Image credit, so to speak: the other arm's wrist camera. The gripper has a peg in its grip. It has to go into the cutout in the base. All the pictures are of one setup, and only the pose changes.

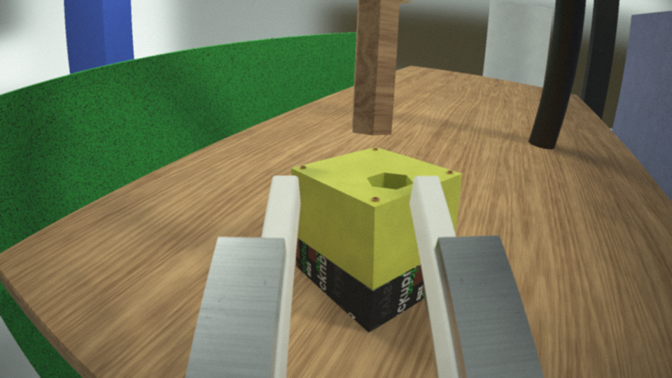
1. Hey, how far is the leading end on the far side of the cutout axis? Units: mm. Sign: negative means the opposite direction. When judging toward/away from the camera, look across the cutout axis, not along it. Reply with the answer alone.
+1.0

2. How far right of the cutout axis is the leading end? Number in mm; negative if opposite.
-10.9

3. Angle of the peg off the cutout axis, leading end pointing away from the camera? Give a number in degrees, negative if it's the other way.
-4.3

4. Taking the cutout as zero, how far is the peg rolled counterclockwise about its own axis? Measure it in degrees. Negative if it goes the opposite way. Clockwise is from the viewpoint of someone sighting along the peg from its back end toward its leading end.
-7.4

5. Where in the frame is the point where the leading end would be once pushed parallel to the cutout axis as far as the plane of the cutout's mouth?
[370, 179]

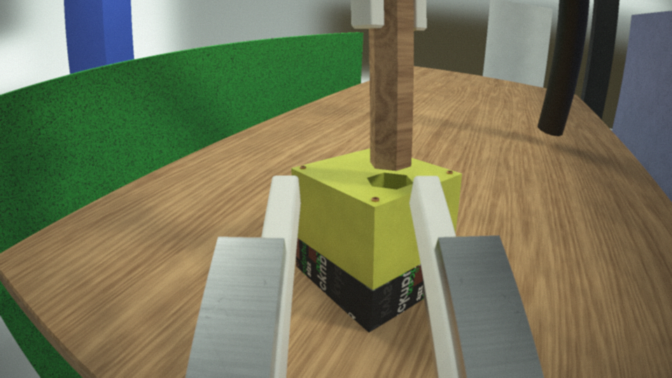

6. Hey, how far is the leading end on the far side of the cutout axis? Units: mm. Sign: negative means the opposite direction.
0.0

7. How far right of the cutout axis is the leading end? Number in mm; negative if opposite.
0.0

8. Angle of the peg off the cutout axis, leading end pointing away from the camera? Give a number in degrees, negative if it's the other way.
0.0

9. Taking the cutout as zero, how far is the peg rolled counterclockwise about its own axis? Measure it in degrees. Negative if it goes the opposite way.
0.0

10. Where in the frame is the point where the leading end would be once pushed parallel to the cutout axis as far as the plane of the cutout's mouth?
[389, 180]

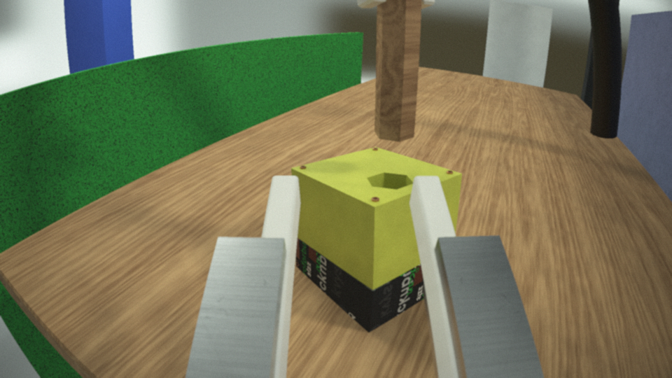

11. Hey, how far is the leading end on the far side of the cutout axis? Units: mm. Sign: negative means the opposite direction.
+14.9

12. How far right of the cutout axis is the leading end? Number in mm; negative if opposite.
+1.7

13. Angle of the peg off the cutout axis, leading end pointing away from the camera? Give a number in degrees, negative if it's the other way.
+7.9

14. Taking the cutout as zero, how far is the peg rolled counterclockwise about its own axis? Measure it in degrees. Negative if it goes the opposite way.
+0.4

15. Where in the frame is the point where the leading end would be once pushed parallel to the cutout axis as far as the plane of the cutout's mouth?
[393, 171]
